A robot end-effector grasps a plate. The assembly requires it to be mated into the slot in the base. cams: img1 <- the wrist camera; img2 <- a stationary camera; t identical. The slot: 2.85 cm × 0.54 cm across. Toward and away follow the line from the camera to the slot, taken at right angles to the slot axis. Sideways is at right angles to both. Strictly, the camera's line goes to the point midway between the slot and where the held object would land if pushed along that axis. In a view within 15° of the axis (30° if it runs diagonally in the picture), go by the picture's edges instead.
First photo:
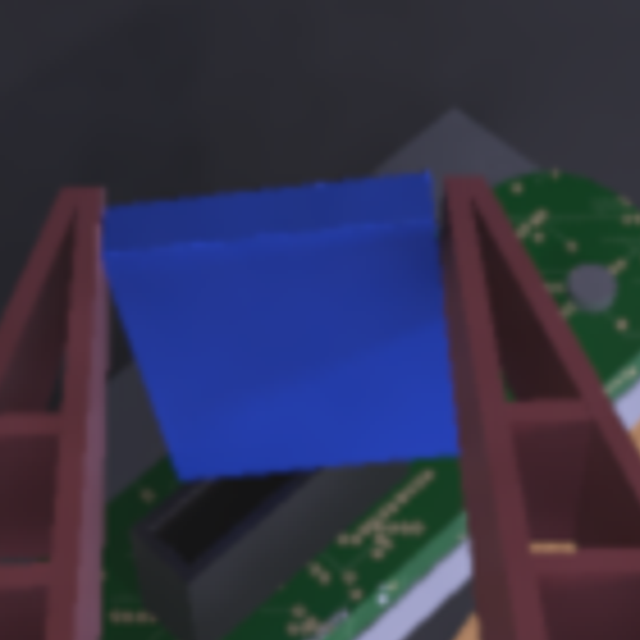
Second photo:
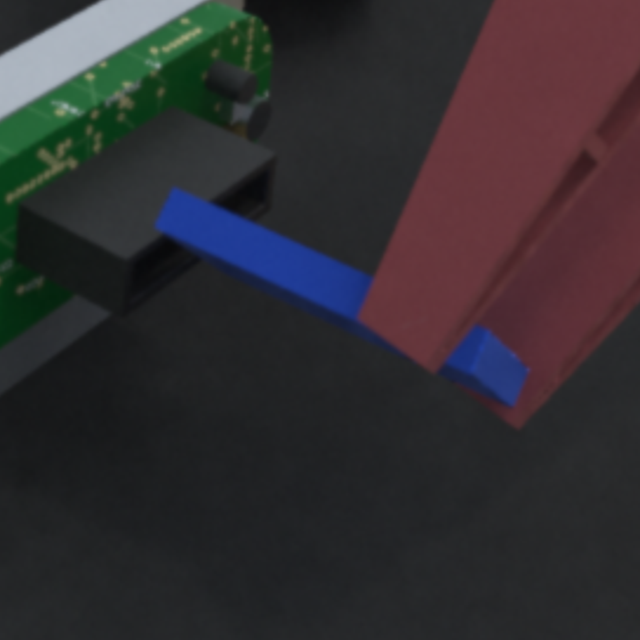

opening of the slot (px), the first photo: [274, 458]
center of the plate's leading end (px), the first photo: [318, 445]
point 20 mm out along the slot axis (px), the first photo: [268, 347]
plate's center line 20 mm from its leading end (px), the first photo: [293, 339]
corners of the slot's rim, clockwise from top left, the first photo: [152, 529], [354, 360], [391, 390], [189, 563]
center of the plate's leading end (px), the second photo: [198, 231]
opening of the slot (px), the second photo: [202, 233]
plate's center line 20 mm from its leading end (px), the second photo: [344, 299]
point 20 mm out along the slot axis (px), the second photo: [338, 300]
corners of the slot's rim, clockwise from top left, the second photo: [133, 264], [268, 169], [265, 204], [131, 302]
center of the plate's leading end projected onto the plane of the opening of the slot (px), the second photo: [187, 226]
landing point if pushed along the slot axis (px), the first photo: [318, 454]
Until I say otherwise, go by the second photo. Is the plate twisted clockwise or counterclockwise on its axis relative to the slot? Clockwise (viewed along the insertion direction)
clockwise
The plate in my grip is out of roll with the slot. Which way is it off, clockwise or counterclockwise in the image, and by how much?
Clockwise, by 42°.
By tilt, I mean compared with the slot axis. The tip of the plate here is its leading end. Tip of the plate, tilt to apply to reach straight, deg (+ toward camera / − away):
-6°
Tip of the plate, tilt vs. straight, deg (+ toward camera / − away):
6°
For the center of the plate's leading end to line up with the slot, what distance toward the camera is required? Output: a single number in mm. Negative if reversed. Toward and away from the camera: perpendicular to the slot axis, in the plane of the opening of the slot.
-4.5
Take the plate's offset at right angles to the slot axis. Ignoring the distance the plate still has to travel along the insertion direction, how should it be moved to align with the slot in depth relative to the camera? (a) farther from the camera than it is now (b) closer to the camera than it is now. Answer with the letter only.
a
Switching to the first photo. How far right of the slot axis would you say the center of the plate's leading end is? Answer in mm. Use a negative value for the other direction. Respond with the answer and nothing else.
4.5
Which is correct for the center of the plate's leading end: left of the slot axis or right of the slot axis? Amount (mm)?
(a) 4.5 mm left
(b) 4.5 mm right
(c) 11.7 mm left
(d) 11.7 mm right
b
